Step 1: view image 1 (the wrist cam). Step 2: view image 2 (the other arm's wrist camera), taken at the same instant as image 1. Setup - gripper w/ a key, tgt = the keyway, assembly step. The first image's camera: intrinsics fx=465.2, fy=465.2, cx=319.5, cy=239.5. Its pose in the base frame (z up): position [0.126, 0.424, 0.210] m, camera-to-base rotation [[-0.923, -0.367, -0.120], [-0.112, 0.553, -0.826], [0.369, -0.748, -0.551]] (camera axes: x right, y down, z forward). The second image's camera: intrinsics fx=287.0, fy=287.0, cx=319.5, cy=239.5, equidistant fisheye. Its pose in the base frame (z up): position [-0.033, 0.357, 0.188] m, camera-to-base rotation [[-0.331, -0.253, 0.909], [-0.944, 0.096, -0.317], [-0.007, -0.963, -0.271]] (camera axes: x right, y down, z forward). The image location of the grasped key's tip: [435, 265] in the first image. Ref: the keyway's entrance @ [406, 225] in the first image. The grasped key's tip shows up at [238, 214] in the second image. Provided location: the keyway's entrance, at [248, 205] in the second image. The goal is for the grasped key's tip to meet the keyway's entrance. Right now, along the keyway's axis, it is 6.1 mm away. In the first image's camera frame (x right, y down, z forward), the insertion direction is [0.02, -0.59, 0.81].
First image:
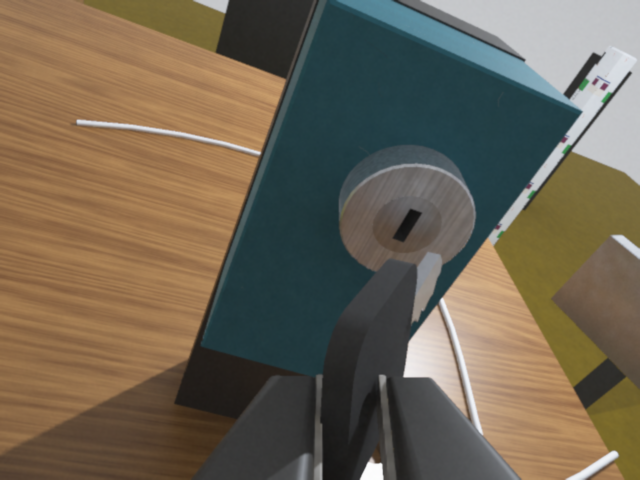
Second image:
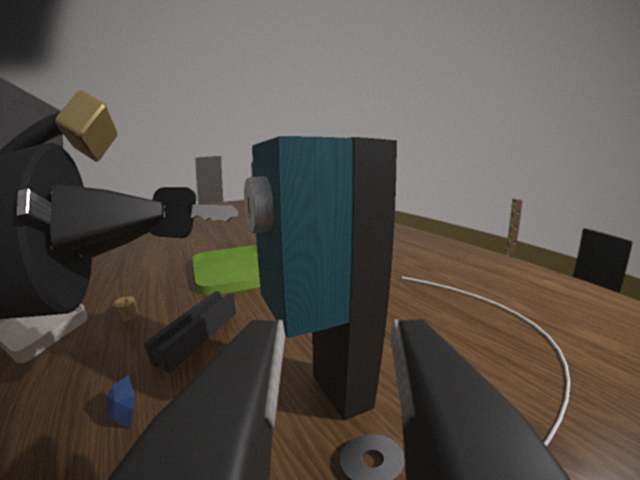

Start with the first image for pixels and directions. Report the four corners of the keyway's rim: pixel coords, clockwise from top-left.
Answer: [410, 208], [422, 212], [403, 242], [391, 238]
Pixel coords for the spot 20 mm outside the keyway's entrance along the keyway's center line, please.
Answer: [423, 296]
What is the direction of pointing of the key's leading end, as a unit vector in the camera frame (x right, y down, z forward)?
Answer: [0.43, -0.33, 0.84]
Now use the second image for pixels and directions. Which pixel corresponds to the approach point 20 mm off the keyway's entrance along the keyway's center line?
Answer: [206, 209]
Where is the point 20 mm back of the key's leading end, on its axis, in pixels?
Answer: [198, 213]
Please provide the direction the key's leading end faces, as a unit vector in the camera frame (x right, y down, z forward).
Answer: [1.00, 0.06, -0.04]
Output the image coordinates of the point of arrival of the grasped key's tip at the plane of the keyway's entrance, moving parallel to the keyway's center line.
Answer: [251, 213]
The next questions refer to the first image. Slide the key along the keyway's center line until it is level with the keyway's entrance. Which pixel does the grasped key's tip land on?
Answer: [429, 246]
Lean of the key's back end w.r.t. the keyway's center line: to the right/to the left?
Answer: Left
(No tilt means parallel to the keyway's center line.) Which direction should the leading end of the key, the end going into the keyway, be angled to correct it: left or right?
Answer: left
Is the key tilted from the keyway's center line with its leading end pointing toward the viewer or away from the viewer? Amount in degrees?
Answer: 21° away
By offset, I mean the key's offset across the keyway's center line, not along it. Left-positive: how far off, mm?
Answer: -3 mm
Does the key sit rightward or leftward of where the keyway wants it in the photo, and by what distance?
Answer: Rightward, 3 mm
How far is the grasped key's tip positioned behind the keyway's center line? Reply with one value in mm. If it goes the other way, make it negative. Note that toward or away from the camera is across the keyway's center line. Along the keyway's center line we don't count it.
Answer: 6
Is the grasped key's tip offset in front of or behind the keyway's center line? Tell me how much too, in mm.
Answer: 6 mm behind
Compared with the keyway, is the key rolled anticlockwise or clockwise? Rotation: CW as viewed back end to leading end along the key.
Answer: Anticlockwise
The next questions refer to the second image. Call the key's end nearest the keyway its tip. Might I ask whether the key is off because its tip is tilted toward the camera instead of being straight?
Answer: Yes
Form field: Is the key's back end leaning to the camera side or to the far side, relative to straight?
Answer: The back end leans 27° to the far side.
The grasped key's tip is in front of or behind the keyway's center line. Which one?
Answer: In front
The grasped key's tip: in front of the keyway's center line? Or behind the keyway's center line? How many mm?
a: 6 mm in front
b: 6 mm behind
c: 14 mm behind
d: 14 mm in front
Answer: a
